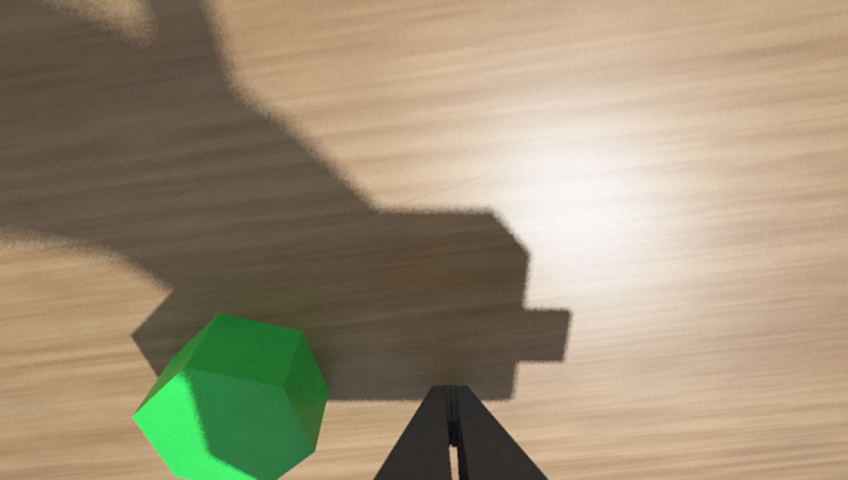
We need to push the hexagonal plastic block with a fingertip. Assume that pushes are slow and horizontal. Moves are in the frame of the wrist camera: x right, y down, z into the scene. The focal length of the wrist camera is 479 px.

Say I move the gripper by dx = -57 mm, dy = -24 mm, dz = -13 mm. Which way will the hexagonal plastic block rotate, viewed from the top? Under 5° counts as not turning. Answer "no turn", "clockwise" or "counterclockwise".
counterclockwise

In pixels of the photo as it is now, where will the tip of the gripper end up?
[259, 330]
